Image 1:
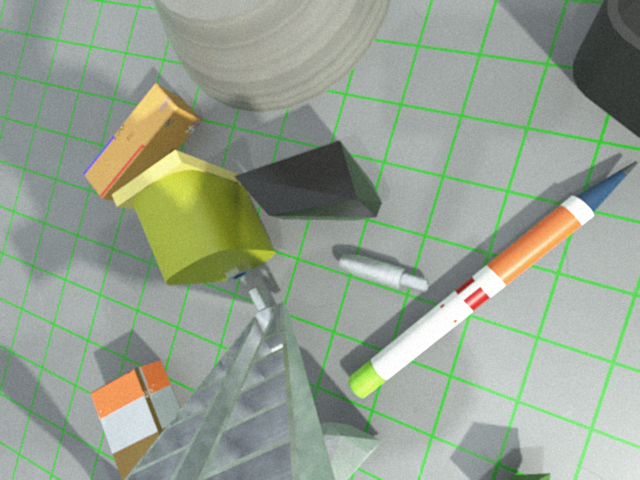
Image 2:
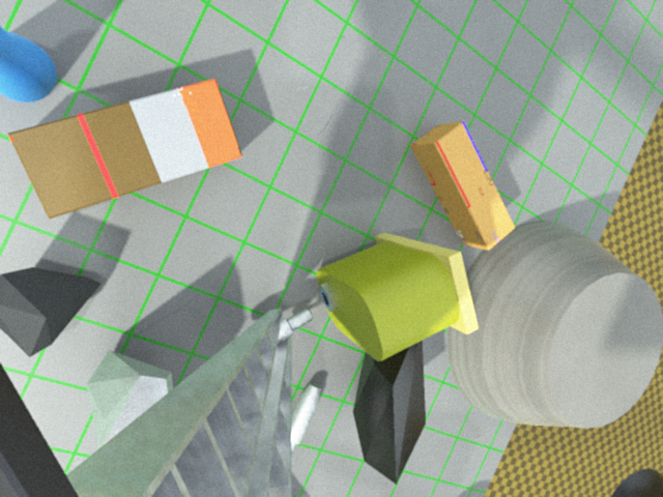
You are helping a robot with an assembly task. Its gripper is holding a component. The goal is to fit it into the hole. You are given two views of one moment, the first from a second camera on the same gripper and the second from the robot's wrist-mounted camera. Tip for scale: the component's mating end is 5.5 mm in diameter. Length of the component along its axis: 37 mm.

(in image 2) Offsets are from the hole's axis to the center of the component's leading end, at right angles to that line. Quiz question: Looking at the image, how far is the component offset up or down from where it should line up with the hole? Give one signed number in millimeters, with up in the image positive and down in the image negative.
-3 mm
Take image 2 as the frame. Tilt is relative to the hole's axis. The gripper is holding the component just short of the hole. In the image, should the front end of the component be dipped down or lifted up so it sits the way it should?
down
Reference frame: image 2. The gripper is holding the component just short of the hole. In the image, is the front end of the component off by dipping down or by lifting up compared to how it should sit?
up
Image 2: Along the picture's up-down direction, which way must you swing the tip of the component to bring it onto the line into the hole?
Downward
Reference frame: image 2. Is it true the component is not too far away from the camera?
No
